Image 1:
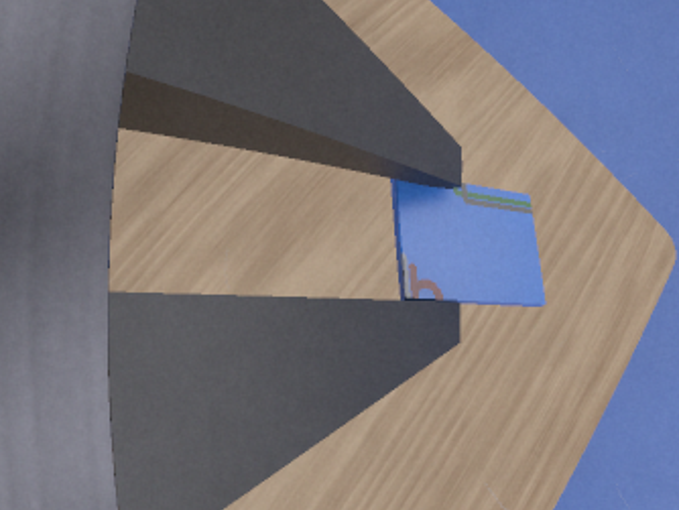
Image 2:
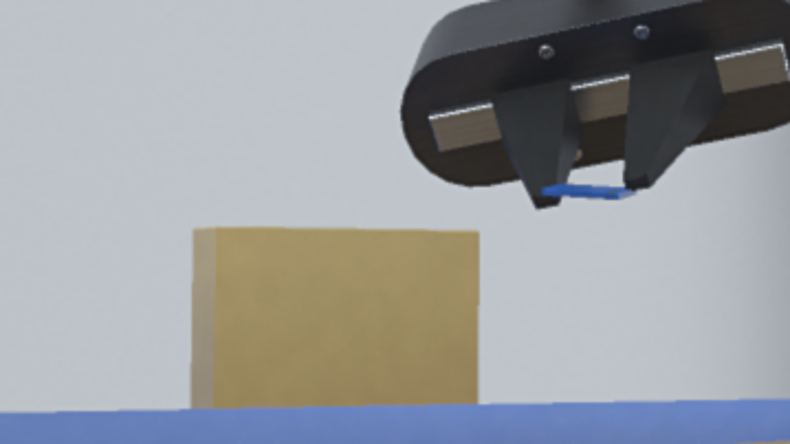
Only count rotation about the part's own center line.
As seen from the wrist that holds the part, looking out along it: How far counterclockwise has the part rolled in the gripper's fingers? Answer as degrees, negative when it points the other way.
14
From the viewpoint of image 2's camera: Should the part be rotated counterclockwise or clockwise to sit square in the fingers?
Counterclockwise
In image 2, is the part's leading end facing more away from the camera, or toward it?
Toward
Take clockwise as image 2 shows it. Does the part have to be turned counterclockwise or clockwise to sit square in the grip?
Counterclockwise
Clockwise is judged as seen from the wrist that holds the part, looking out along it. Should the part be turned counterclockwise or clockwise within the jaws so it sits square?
Clockwise
